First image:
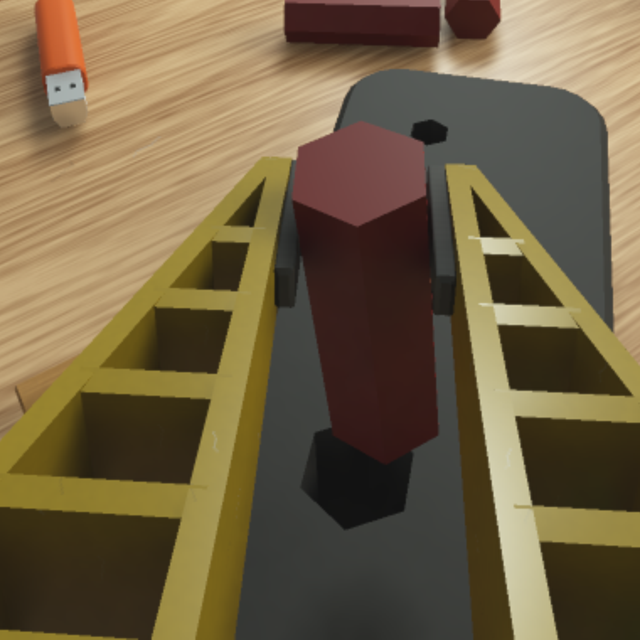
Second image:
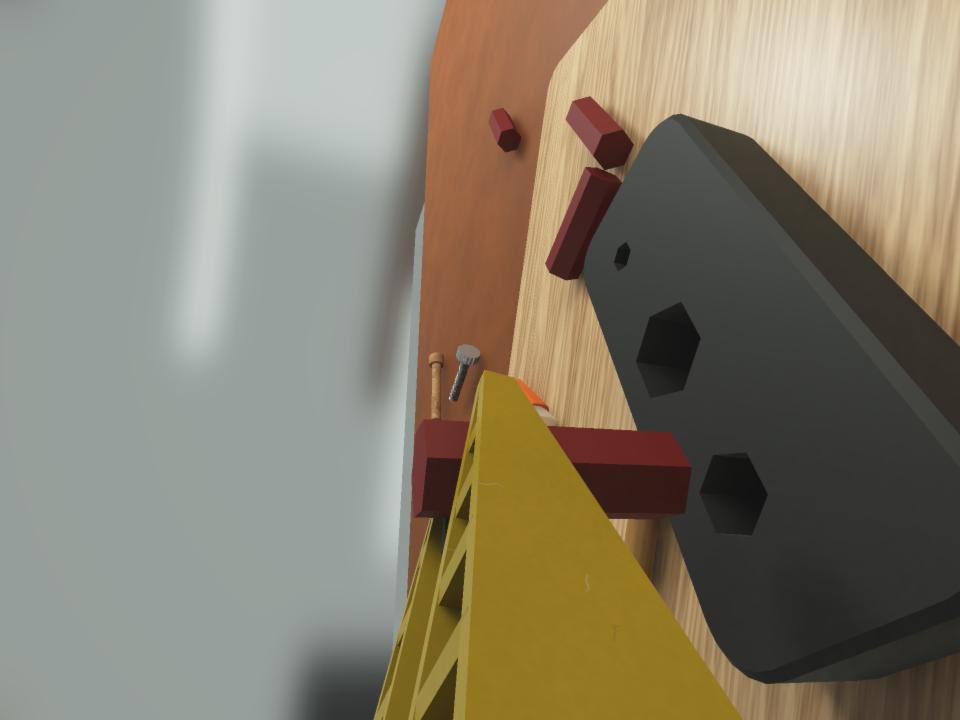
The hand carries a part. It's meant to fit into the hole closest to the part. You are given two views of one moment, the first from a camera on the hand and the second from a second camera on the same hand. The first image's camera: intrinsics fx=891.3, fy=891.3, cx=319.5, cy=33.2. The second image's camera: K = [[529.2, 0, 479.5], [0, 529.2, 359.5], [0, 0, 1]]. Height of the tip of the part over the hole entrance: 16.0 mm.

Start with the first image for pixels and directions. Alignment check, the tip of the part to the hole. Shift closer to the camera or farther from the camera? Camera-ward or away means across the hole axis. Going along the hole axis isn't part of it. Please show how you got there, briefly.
The first image: tip at (385,407), hole at (357,470)
The second image: tip at (664,476), hole at (731,493)
Let g be the gap along the axis, d the offset away from the first image's camera, and s the offset to the right in the first image
s ≈ 3.5 mm
In the first image it looks 6.9 mm out along the axis: 0.48 g + 0.87 d - 0.02 s = 6.9
In the second image it looks 9.6 mm out along the axis: 0.74 g + 0.46 d - 0.49 s = 9.6
Solving: g = 15.7 mm, d = -0.6 mm
Answer: Farther
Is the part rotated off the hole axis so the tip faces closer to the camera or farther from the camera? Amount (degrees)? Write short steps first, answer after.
If it were straight, the part would be seen about 32° from end-on
It's seen about 32° from end-on
Its back end leans 32 - 32 = 0°
Answer: 0°
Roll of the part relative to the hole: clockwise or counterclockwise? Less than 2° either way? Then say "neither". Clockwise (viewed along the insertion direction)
Counterclockwise
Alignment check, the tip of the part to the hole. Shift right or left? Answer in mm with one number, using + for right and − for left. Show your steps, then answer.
Tip at (385,407), hole at (357,470)
Gap along the axis ≈ 16.0 mm
Pushed straight in, it lands at (384,477)
Its miss has a component of 26.7 px right
Scale that way ≈ 7.55 px/mm
Offset = 26.7 / 7.55 = 3.5 mm
Answer: -3.5
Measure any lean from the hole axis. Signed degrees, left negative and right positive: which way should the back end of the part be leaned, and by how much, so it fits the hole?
+4°
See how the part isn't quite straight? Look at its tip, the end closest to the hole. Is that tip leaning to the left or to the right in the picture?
Right
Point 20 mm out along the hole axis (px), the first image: (356,380)
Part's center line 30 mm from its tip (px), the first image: (367,239)
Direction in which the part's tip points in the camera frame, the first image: [0.11, 0.81, 0.57]
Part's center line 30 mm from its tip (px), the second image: (484,470)
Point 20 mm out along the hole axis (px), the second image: (631,484)
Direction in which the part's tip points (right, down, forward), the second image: [0.97, 0.08, 0.24]
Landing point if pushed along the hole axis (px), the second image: (744,483)
